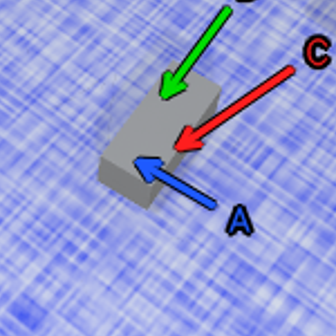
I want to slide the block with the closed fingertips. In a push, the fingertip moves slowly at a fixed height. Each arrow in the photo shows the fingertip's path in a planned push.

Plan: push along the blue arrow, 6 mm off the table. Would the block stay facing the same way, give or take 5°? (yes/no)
no

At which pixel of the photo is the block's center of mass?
[160, 133]

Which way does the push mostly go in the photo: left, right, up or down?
left
